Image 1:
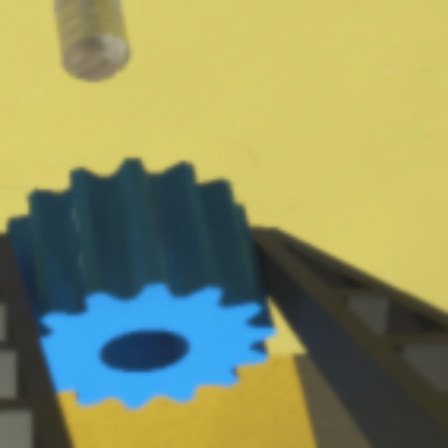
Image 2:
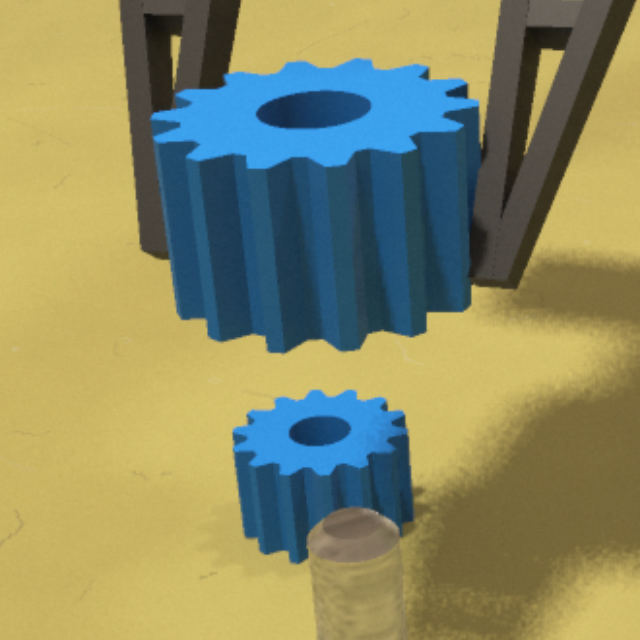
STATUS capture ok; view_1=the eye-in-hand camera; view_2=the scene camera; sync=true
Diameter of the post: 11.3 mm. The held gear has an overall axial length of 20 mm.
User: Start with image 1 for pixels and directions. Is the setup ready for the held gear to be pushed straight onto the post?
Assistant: Yes. It's lined up and straight, so slide it straight on.
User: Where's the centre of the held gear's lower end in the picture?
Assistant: [123, 229]
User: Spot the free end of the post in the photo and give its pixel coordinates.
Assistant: [97, 67]
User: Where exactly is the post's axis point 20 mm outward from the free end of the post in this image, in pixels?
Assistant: [113, 165]
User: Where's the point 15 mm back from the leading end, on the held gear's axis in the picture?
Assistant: [138, 319]
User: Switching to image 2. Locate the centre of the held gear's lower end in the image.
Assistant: [328, 283]
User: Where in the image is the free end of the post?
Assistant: [352, 523]
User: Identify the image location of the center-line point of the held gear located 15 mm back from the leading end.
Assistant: [317, 154]
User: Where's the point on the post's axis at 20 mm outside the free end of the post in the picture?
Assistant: [338, 375]
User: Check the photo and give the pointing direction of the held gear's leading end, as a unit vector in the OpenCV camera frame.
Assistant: [0.07, 0.85, 0.52]
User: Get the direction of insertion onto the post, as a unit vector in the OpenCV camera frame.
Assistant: [0.07, 0.86, 0.51]
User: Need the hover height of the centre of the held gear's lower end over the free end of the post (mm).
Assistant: 32 mm
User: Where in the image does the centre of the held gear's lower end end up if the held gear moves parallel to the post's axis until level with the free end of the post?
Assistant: [350, 524]
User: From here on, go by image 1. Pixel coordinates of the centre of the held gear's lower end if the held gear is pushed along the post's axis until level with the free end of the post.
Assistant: [96, 68]
